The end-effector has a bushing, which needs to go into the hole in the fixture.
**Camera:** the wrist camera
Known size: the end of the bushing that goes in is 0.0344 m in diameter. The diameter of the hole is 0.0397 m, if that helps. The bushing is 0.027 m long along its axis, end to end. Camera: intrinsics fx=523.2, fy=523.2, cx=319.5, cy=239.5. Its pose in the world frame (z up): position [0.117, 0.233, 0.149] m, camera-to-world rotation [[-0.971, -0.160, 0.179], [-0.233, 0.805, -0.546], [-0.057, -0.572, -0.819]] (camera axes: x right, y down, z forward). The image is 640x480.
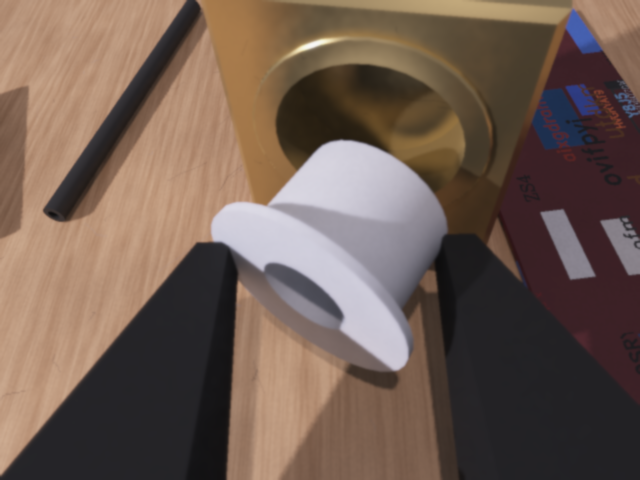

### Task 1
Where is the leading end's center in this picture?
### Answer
(375, 203)
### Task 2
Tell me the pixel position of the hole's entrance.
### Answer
(366, 144)
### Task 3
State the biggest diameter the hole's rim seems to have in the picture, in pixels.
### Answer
191 px
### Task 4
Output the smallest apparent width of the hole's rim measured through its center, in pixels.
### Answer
138 px
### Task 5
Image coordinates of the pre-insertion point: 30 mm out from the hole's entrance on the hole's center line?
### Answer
(335, 263)
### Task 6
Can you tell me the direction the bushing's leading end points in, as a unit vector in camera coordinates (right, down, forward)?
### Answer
[0.56, -0.70, 0.43]
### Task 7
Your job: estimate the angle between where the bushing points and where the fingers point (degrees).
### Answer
35°
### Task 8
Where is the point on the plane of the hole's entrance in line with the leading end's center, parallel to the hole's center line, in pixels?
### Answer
(380, 182)
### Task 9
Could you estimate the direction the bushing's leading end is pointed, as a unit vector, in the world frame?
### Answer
[-0.36, -0.93, 0.01]
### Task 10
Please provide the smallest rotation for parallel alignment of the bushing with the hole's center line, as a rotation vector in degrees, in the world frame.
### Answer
[1, 0, 21]
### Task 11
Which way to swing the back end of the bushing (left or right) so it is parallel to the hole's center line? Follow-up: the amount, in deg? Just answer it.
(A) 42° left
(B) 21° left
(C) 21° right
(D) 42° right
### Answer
C
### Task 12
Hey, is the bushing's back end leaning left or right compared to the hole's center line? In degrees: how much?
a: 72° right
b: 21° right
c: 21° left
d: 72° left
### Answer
c
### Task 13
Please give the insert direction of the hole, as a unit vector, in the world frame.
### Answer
[0.00, -1.00, 0.00]
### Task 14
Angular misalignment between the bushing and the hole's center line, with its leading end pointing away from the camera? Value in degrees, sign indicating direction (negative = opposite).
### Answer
-4
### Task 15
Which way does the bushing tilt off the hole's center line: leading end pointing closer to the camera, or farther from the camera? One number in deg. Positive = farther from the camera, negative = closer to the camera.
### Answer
-4
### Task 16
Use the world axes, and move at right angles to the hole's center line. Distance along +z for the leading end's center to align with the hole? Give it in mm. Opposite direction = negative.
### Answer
11.4
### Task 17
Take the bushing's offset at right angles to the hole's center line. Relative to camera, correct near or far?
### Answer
Near
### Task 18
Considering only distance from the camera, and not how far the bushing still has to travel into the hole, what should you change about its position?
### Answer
Move it closer to the camera
